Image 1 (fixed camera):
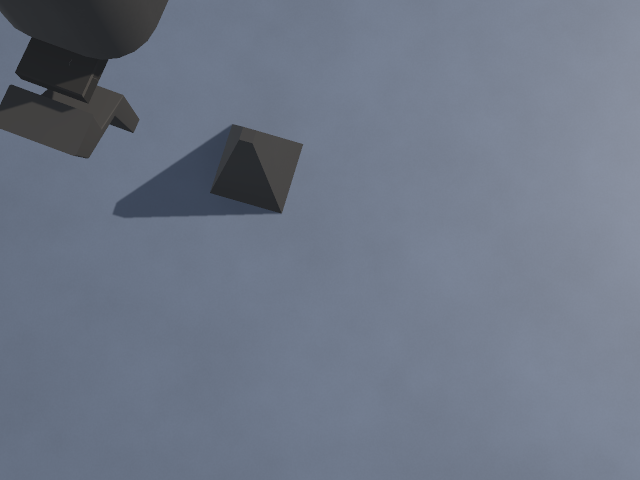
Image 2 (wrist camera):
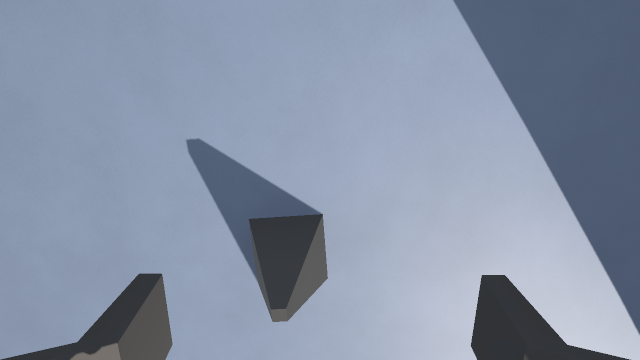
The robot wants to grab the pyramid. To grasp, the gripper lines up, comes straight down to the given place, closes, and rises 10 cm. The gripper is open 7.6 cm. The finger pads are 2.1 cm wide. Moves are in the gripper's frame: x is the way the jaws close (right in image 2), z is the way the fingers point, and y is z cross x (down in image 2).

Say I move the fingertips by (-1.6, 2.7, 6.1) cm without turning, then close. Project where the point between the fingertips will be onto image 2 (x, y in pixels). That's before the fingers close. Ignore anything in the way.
(283, 272)

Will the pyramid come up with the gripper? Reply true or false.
true

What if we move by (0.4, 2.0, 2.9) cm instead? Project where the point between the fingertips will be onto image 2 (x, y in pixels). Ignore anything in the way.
(335, 304)

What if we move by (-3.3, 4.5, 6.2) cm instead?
(244, 306)

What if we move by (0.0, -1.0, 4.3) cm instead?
(321, 205)

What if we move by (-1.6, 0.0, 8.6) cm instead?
(285, 187)

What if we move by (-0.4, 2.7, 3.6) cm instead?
(310, 310)

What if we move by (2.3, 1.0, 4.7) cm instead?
(385, 251)
